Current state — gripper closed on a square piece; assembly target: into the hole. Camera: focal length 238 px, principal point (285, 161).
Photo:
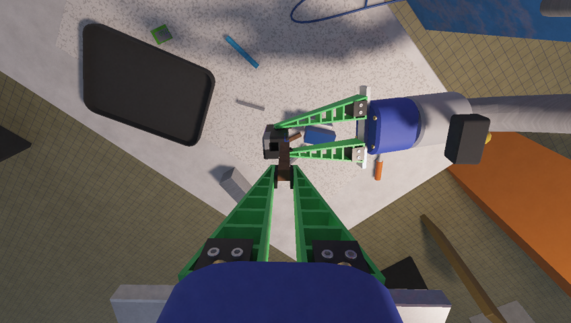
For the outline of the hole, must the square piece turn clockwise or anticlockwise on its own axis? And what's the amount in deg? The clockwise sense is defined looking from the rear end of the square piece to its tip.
Unclear from this view: somewhere between 10° clockwise and 20° anticlockwise. A closer look or another angle would help.
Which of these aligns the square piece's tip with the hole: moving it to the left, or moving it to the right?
Left
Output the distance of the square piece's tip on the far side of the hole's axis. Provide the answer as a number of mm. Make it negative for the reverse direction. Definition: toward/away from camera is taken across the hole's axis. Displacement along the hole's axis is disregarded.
-7.1
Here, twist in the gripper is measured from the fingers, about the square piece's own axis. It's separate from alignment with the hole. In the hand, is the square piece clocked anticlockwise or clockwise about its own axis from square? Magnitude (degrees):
Unclear from this view: somewhere between 20° clockwise and 10° anticlockwise. I'd look again from closer, or from another side.
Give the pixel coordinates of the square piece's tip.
(285, 146)
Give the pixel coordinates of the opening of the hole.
(273, 146)
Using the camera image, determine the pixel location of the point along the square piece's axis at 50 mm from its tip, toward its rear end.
(284, 167)
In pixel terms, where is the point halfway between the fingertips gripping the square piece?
(284, 171)
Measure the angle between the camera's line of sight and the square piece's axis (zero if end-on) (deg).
18°
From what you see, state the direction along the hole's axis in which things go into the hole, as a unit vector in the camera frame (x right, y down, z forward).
[0.00, -0.37, 0.93]
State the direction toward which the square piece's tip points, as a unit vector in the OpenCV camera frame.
[0.01, -0.37, 0.93]
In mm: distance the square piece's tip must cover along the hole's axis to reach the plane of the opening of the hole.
Hard to tell from this far: about 0 to 26 mm. A closer look would help.
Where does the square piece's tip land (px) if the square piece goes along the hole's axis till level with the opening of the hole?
(285, 141)
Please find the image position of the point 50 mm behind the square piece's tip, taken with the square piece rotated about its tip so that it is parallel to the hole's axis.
(284, 167)
